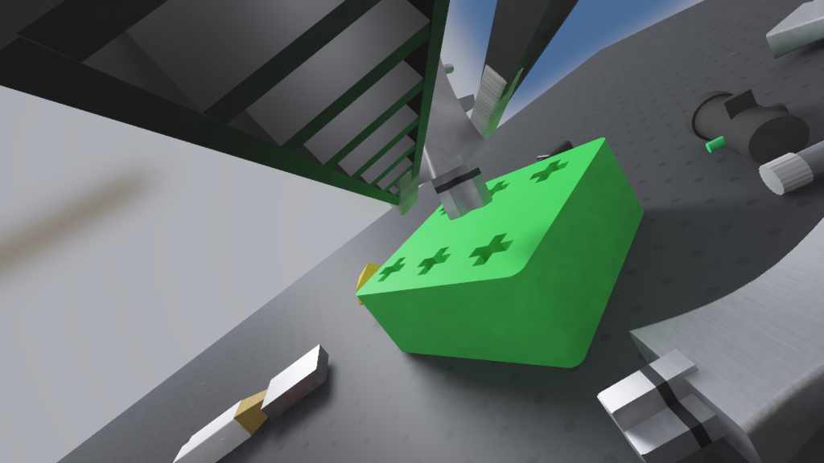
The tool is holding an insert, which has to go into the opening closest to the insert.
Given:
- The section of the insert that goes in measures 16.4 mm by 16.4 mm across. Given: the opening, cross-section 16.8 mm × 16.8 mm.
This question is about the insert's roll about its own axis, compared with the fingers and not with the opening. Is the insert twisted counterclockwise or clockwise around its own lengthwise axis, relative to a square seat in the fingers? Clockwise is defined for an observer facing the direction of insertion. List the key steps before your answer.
Across its tip, its midline runs from (454, 214) to (488, 204)
Square in the fingers, that would run from (462, 210) to (479, 208)
So it's rolled about 27° counterclockwise
So: Counterclockwise

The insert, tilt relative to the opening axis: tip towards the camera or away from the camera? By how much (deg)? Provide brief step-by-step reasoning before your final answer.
If it were straight, the insert would be seen about 74° from end-on
It's seen about 82° from end-on
Its rear end leans 82 - 74 = 8° away from the camera, so its tip points towards the camera
So: 8° towards

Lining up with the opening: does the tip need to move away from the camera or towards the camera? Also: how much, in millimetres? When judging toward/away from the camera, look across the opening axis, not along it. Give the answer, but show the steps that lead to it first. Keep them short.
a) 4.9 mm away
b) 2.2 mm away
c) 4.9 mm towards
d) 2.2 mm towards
Tip at (470, 209), opening at (490, 249)
Gap along the axis ≈ 13.6 mm
Pushed straight in, it lands at (491, 241)
Its miss has a component of 5.5 px away from the camera
Scale that way ≈ 1.13 px/mm
Offset = 5.5 / 1.13 = 4.9 mm
So: c

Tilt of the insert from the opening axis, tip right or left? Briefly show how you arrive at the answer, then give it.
Tip at (470, 209)
30 mm back along its center line: (431, 126)
If it were straight, that would be at (419, 133)
The difference has a component of 14.5 px right
At about 3.19 px/mm, that's 14.5 / 3.19 = 4.5 mm
Its rear end leans asin(4.5 / 30) = 9° that way, so its tip points left
So: Left

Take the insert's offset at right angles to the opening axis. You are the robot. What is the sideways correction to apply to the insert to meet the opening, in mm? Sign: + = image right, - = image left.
-1.8 mm

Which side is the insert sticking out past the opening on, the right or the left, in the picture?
right

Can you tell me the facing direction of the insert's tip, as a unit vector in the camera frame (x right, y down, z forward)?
[0.43, 0.89, 0.12]

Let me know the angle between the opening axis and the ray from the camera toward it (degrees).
68

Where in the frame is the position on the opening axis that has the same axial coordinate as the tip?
(468, 216)
